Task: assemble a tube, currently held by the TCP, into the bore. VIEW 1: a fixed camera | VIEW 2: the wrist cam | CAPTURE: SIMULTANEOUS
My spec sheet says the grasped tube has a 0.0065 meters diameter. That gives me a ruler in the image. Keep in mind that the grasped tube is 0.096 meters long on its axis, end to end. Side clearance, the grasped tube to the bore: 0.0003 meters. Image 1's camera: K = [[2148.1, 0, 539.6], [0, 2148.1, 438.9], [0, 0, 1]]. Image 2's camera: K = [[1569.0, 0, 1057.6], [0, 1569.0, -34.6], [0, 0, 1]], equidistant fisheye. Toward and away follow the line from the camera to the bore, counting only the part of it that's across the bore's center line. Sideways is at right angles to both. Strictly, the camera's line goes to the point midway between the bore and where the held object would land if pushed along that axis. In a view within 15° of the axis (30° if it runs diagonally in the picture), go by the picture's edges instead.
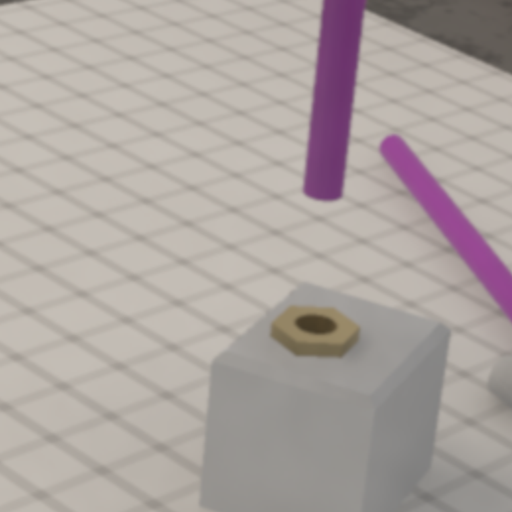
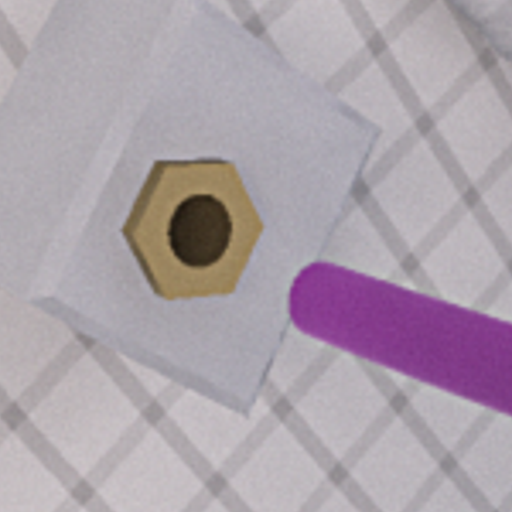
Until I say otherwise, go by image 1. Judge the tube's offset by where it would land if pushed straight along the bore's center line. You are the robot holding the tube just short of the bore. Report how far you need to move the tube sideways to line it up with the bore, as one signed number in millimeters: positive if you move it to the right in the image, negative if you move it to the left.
+1.3 mm
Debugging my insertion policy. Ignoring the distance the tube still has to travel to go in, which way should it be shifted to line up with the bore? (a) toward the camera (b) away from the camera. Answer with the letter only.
b
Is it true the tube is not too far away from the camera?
Yes
